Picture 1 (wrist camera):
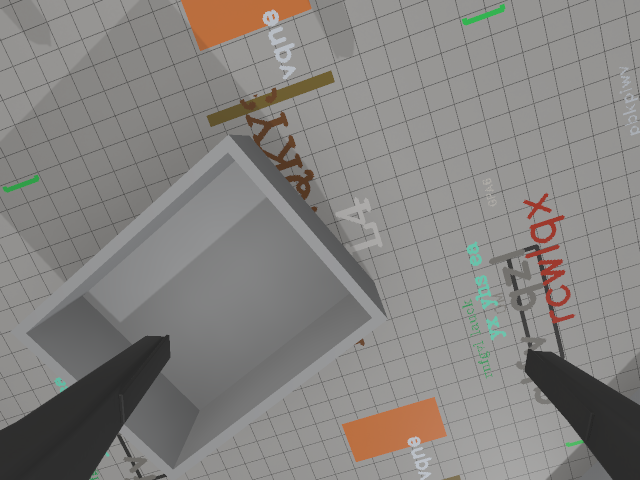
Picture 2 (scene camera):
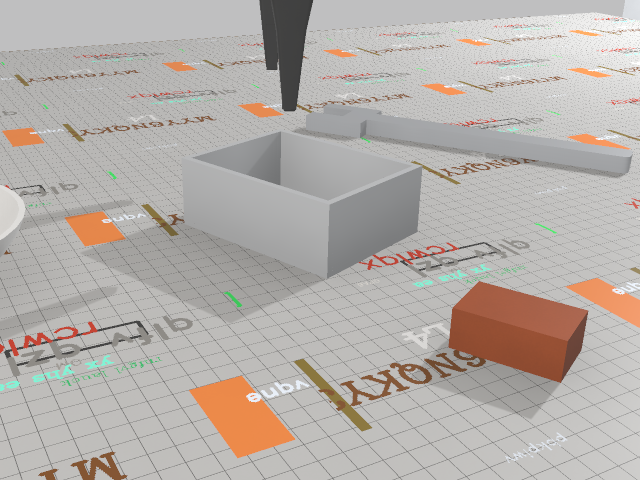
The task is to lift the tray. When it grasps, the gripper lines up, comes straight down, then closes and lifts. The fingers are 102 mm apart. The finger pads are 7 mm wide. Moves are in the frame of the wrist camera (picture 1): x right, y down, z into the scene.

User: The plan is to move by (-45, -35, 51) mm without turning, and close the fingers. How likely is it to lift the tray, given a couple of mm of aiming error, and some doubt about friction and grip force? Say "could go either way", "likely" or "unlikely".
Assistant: unlikely
